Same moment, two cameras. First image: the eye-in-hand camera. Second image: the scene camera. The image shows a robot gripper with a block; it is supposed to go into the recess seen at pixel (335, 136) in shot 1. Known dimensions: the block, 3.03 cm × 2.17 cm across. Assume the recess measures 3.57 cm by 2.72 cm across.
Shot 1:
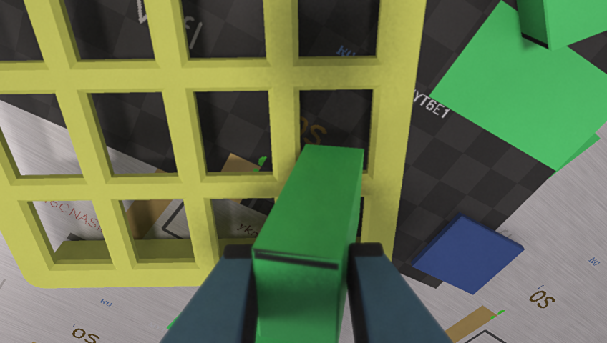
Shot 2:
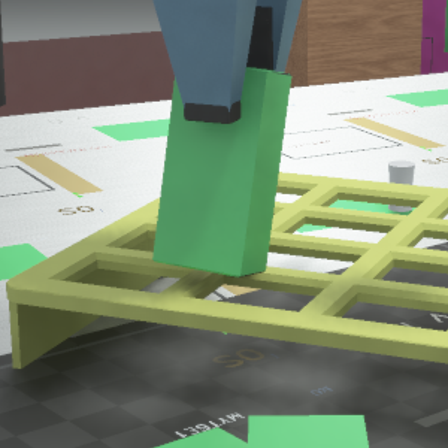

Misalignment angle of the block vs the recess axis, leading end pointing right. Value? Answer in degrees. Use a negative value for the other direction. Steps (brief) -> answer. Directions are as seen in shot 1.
Leading end at (333, 181)
50 mm back along its center line: (307, 265)
If it were straight, that would be at (346, 275)
The difference has a component of 36.6 px left
At about 3.53 px/mm, that's 36.6 / 3.53 = 10.4 mm
Its rear end leans asin(10.4 / 50) = 12° that way, so its leading end points right
Answer: 12
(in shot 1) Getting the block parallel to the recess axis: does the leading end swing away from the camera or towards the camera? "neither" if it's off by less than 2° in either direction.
towards
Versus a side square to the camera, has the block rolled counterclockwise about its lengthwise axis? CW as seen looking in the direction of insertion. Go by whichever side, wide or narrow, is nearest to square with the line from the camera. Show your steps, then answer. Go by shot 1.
Across its leading end, its midline runs from (307, 178) to (359, 184)
Square to the camera, that would run from (308, 173) to (358, 189)
So it's rolled about 13° counterclockwise
Answer: yes
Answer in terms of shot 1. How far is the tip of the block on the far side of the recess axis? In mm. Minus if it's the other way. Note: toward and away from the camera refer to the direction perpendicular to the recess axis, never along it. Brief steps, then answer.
Shot 1: leading end at (333, 181), recess at (335, 136)
Shot 2: leading end at (209, 267), recess at (257, 288)
Let g be the gap along the axis, d the offset away from shot 1's camera, and s the offset to the right in shot 1
s ≈ -3.5 mm
In shot 1 it looks 17.0 mm out along the axis: 0.44 g + 0.9 d + 0.02 s = 17.0
In shot 2 it looks 7.0 mm out along the axis: 0.95 g + 0.07 d - 0.31 s = 7.0
Solving: g = 5.0 mm, d = 16.5 mm
Answer: 16.5
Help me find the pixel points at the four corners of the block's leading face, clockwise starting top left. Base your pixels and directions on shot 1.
(307, 145), (362, 149), (357, 215), (307, 209)
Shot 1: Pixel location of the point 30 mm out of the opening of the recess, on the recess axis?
(343, 178)
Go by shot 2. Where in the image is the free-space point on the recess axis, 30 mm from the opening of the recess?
(257, 197)
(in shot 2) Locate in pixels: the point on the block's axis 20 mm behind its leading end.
(217, 205)
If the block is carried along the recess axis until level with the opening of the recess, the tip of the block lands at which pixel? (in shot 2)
(209, 281)
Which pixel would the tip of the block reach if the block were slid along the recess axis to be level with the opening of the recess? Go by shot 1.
(332, 174)
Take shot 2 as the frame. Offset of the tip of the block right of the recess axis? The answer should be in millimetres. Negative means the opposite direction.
-15.2
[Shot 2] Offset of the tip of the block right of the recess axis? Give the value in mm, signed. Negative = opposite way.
-15.2
